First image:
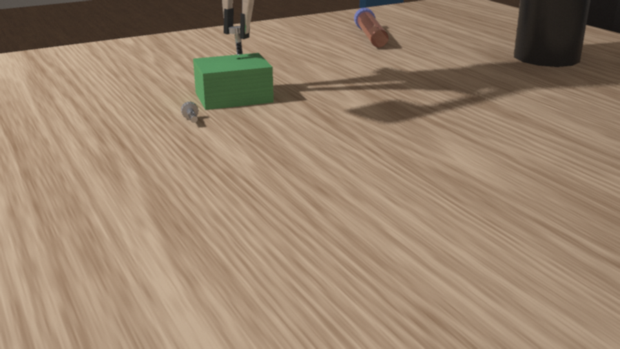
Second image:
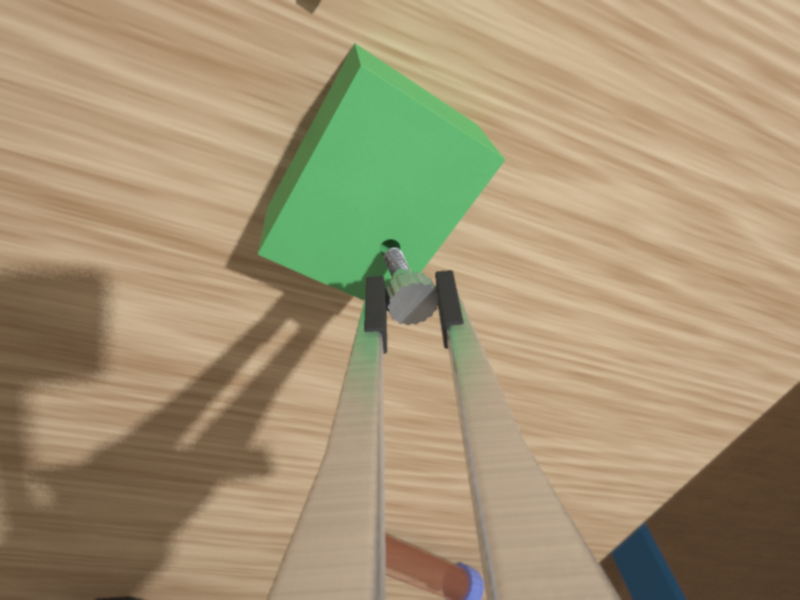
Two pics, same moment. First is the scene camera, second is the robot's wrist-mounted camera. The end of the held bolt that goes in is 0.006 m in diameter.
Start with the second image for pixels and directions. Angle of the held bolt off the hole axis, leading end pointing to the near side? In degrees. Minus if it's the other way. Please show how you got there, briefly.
If it were straight, the held bolt would be seen about 32° from end-on
It's seen about 35° from end-on
Its tail end leans 35 - 32 = 3° to the far side, so its leading end points to the near side
Answer: +3
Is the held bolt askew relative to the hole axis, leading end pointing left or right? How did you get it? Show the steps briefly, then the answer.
Leading end at (393, 255)
20 mm back along its center line: (409, 294)
If it were straight, that would be at (401, 293)
The difference has a component of 8.4 px right
At about 3.67 px/mm, that's 8.4 / 3.67 = 2.3 mm
Its tail end leans asin(2.3 / 20) = 7° that way, so its leading end points left
Answer: Left
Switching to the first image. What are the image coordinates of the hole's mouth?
(240, 58)
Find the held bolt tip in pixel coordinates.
(239, 54)
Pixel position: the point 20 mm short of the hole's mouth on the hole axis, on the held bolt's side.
(239, 36)
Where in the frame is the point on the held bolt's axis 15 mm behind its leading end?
(238, 37)
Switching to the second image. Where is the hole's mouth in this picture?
(390, 248)
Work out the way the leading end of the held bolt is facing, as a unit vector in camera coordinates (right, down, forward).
[-0.24, -0.59, 0.77]
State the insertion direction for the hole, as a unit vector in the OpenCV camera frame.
[-0.12, -0.58, 0.81]
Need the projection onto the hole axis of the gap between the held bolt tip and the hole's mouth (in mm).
3.8
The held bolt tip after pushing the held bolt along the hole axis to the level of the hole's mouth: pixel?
(391, 249)
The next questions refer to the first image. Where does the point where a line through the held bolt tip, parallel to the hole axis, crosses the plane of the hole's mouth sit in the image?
(240, 58)
